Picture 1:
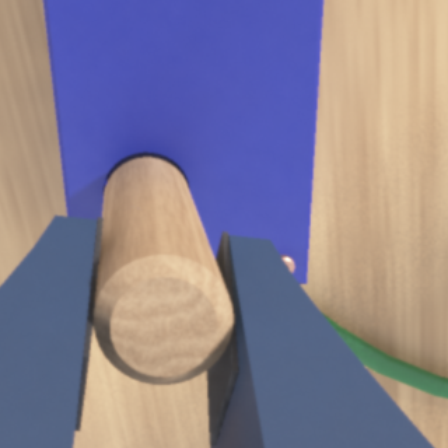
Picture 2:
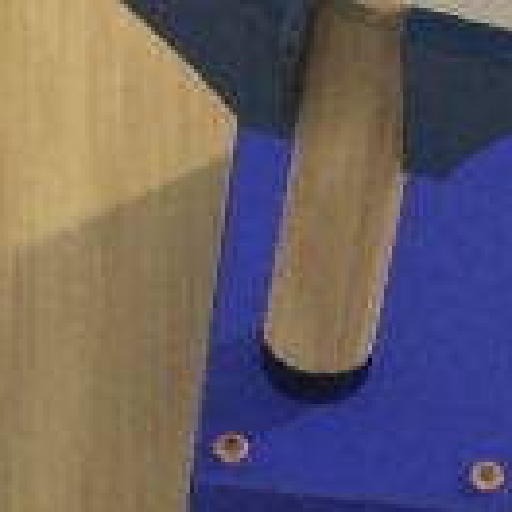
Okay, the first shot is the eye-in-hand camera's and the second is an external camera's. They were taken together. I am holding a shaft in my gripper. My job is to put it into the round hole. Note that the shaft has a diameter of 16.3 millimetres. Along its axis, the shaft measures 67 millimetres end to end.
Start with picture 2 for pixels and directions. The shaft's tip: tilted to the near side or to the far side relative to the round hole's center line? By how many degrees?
Near side, 14°
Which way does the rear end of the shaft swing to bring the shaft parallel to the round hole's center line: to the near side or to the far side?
Near side
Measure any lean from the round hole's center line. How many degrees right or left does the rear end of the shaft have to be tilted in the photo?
2° left.
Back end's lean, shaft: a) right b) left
a
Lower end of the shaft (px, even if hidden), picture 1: (146, 197)
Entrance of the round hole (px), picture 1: (146, 191)
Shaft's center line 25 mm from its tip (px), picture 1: (150, 231)
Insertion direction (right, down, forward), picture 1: [0.03, -0.52, 0.86]
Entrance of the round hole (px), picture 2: (315, 356)
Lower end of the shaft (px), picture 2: (317, 345)
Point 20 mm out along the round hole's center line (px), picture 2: (325, 280)
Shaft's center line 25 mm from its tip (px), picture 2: (340, 216)
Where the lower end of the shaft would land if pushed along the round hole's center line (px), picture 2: (315, 355)
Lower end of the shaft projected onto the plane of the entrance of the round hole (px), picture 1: (146, 191)
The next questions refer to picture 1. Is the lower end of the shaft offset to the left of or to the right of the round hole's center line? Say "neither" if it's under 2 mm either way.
neither
